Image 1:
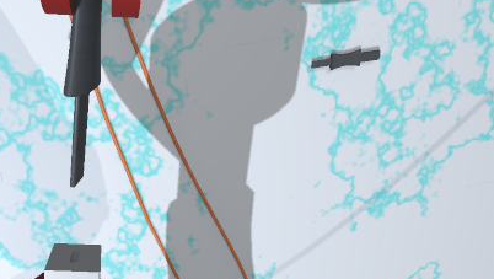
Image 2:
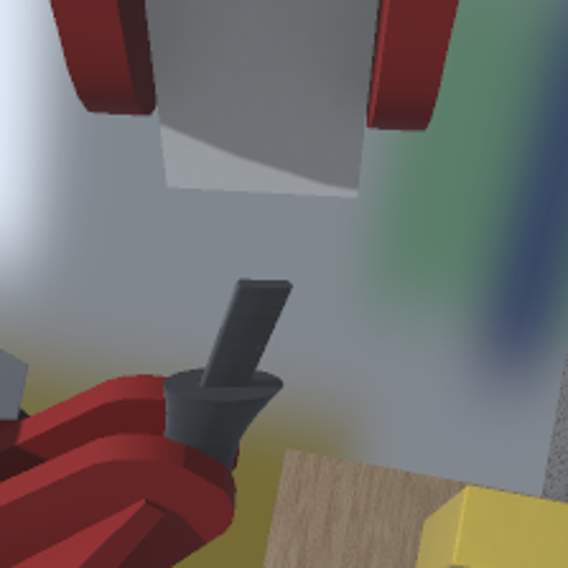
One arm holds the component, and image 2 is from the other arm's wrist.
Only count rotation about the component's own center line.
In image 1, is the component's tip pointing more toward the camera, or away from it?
away

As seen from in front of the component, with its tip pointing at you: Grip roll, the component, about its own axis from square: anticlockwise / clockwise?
anticlockwise
